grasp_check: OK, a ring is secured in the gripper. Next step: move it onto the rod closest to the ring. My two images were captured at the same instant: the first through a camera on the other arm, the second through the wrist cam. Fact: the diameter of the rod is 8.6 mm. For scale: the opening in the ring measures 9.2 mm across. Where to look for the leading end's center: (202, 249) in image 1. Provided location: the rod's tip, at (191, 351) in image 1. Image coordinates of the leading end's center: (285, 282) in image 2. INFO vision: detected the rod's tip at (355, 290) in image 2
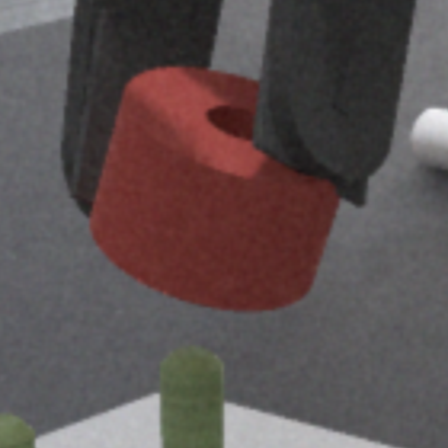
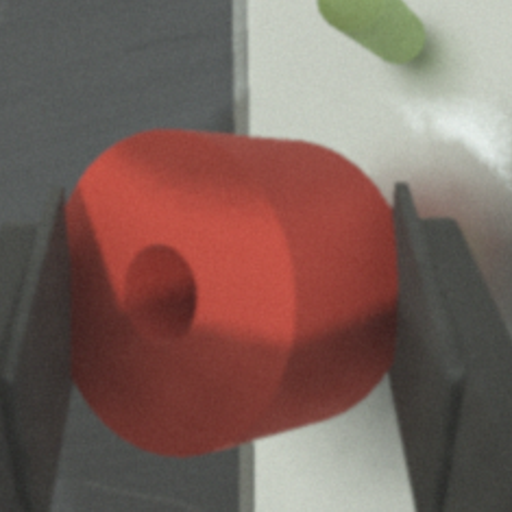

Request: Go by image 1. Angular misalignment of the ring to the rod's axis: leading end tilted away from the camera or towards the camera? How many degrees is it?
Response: away, 14°
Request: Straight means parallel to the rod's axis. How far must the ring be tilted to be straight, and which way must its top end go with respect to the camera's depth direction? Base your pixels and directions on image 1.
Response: 14 degrees, top end away from the camera
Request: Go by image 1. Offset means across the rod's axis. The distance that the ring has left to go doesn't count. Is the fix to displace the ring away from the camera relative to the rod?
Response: Yes
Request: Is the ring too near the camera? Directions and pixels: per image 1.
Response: Yes
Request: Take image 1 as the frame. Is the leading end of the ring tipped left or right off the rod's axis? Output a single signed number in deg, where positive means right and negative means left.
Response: -15
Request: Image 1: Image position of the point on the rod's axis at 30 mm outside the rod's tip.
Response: (189, 133)
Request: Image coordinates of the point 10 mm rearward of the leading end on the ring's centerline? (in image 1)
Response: (222, 183)
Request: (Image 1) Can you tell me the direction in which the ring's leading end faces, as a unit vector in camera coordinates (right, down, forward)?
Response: [-0.31, 0.83, 0.47]
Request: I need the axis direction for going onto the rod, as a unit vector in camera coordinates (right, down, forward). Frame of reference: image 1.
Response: [-0.02, 0.95, 0.30]
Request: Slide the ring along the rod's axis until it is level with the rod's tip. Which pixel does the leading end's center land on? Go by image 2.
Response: (323, 273)
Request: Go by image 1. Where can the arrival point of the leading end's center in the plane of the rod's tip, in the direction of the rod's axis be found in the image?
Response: (203, 361)
